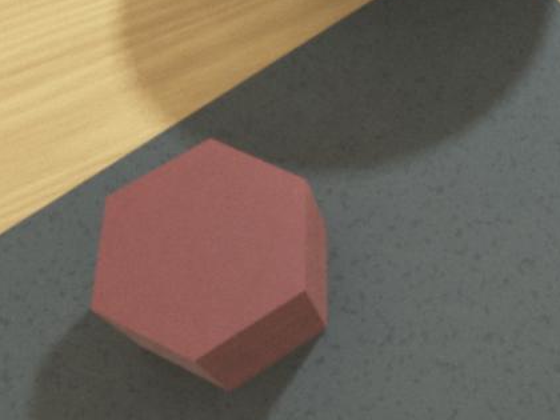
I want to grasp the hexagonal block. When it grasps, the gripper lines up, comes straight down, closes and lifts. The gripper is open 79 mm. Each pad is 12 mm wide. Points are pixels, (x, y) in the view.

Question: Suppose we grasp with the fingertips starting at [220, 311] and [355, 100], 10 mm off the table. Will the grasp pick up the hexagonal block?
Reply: No
